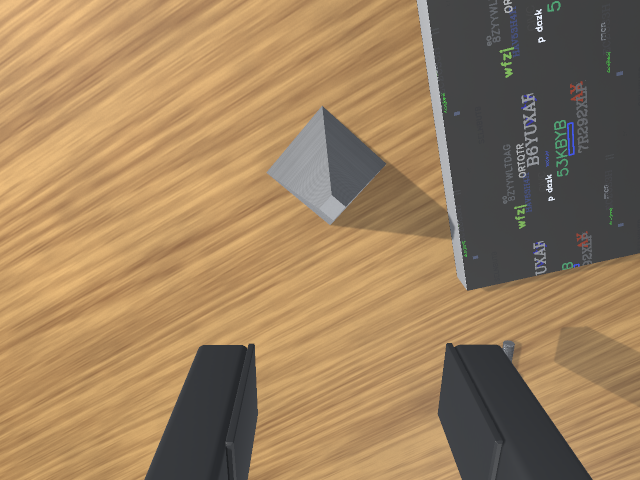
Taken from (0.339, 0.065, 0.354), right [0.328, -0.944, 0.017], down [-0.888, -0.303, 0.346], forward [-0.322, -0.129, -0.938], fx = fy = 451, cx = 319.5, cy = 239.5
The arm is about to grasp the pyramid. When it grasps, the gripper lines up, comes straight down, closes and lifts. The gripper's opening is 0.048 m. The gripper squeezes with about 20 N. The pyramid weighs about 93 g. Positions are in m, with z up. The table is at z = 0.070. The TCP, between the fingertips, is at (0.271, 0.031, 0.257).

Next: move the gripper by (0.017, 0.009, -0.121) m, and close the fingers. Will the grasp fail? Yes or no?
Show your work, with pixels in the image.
Open fingertips: (276, 191) and (372, 191)
Their height above the table: 0.066 m
Way in: clear.
The fingers overlap it by 0.024 m from their tips.
Width at the pads: 0.028 m
Once gripped, the pads press on it about 20° from head-on.
Weight: about 93 g
Center of mass: (327, 177), 0.001 m horizontally from the middle of where it's gripped
The pads can hold that.
Answer: No
